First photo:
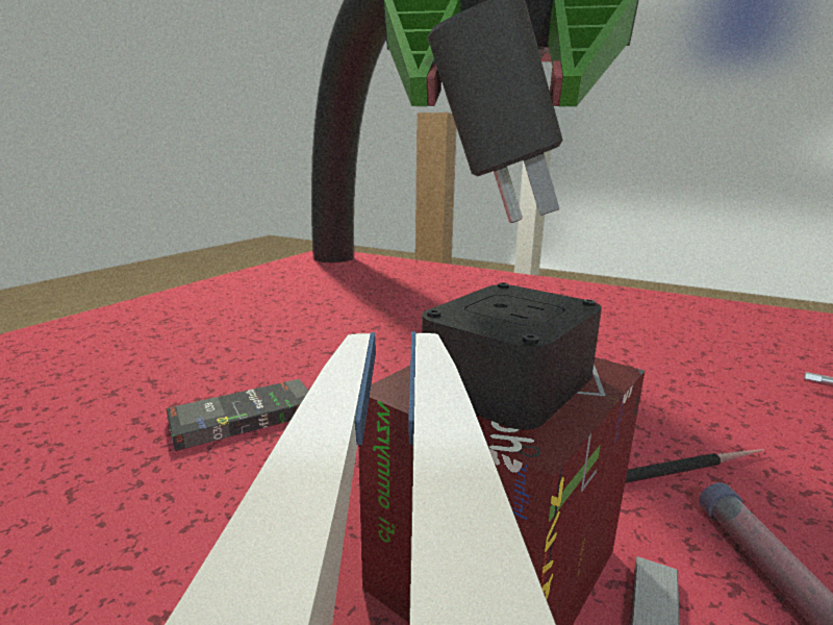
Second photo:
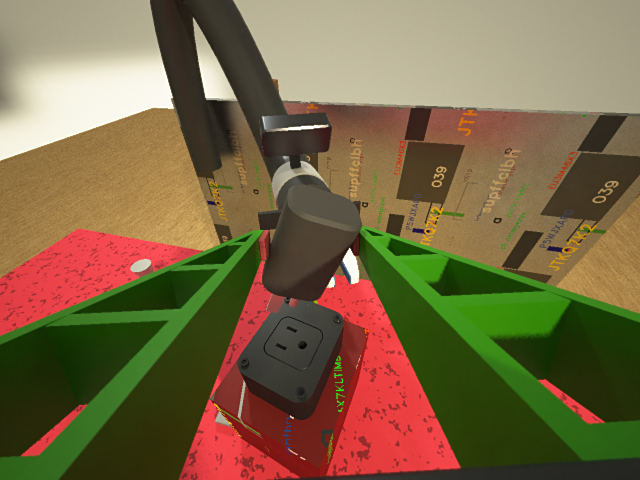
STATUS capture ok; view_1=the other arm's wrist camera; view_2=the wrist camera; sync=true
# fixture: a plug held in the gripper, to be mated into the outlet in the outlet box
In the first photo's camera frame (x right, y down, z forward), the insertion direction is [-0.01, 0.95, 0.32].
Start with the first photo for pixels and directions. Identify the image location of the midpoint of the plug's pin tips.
(533, 215)
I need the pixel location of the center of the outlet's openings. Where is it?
(514, 309)
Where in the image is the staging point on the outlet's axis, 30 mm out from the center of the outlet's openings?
(521, 226)
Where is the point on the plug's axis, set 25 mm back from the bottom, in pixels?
(511, 141)
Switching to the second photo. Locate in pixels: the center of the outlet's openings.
(293, 341)
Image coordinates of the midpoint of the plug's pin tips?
(282, 302)
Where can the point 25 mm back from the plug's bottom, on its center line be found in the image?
(296, 271)
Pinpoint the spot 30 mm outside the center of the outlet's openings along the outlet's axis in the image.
(289, 312)
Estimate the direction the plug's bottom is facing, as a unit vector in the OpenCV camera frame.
[-0.34, 0.72, 0.60]
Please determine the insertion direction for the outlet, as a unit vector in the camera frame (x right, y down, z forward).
[0.02, 0.75, 0.66]
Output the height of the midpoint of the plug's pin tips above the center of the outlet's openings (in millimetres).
34
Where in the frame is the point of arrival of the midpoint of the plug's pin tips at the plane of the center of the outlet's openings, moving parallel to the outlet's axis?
(288, 336)
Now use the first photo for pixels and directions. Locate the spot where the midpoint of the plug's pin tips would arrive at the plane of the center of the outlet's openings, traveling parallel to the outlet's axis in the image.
(524, 312)
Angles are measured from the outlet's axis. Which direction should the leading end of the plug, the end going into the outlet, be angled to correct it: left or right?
left
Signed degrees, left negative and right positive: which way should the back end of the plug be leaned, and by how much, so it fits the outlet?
+21.1°
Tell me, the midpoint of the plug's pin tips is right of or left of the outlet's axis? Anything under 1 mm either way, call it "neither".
right
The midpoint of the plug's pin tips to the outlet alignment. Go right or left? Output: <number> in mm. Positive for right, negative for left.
-4
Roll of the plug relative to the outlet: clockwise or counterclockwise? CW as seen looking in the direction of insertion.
counterclockwise
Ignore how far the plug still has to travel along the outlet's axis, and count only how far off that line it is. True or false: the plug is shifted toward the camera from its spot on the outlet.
True
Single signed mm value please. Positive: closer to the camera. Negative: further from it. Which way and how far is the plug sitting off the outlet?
3
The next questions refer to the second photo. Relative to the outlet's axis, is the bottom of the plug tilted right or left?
left
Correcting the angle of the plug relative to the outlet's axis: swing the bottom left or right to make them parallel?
right
